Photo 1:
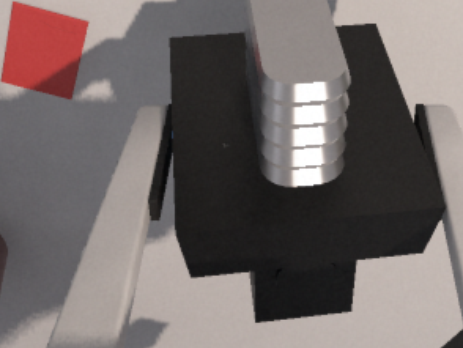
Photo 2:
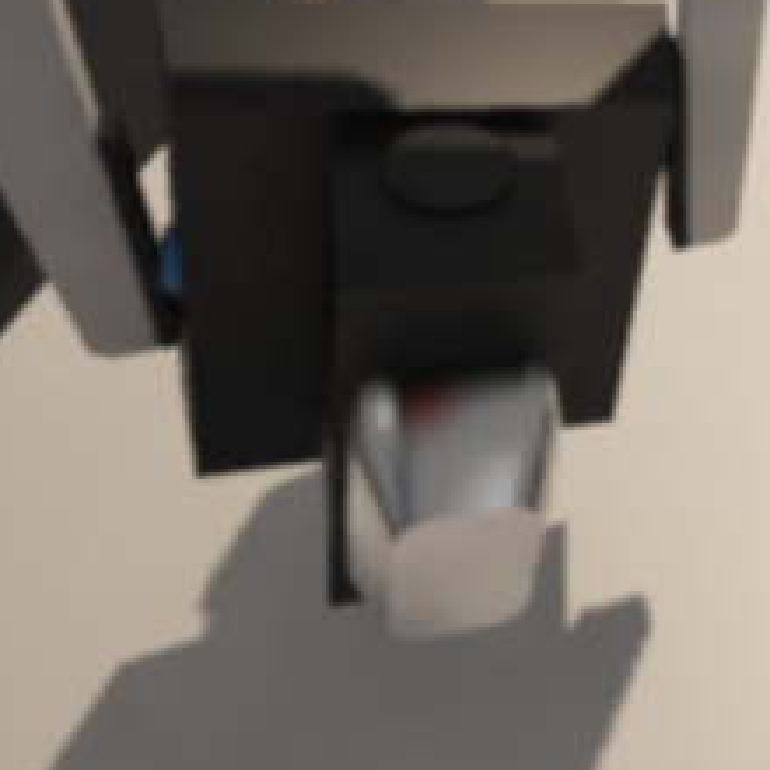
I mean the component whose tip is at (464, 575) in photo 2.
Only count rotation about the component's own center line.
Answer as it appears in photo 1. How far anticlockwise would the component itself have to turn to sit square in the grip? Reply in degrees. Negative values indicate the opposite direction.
-8
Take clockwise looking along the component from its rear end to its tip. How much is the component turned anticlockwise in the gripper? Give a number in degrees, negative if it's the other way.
8
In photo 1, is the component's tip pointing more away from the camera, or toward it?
Away
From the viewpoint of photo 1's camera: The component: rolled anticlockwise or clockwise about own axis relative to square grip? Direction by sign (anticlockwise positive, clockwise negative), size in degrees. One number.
8
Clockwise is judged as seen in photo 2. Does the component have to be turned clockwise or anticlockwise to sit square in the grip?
Anticlockwise
